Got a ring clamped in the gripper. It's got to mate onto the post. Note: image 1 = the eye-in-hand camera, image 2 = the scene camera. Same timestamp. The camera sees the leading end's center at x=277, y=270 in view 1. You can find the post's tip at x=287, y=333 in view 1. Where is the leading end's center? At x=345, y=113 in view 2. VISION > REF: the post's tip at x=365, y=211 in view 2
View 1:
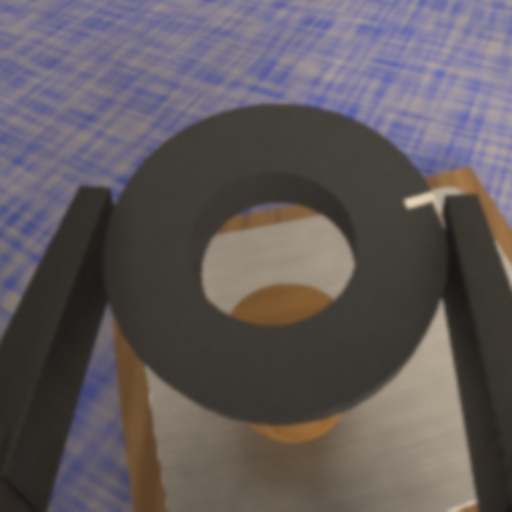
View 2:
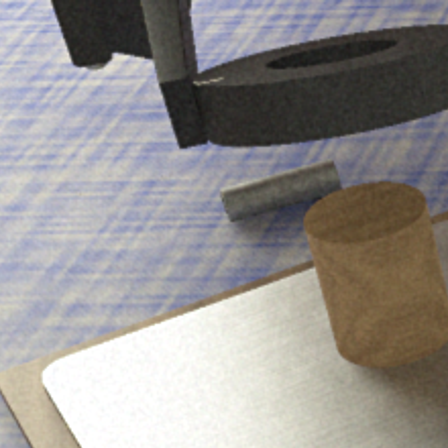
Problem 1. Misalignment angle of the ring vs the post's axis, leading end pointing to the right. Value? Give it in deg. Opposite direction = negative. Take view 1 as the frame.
3

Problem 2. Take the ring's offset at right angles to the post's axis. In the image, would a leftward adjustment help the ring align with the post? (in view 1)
No

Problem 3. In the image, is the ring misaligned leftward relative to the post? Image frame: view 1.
Yes

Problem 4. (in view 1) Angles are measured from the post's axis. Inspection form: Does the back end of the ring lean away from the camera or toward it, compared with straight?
The back end leans 16° toward the camera.
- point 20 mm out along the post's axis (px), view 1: x=283, y=272
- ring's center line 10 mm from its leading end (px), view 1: x=272, y=247
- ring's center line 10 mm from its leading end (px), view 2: x=333, y=59
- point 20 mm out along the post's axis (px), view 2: x=341, y=117
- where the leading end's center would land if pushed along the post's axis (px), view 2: x=369, y=210
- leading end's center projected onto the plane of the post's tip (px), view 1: x=282, y=333

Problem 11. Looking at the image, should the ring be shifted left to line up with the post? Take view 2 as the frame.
Yes
